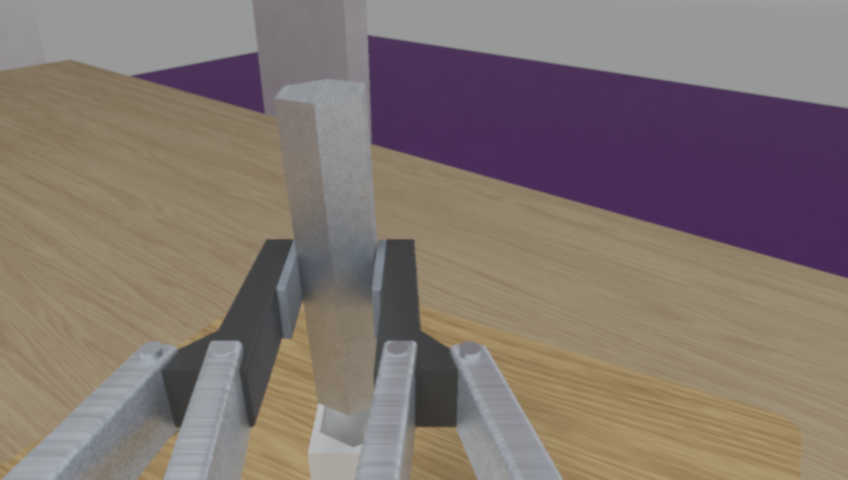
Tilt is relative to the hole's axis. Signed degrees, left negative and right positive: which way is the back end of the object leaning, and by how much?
-2°
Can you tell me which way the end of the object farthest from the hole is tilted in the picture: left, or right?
Left
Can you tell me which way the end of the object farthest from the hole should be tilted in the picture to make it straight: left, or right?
Right
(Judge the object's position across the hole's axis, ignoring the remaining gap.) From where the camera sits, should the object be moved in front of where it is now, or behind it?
in front
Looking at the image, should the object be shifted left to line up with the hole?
No
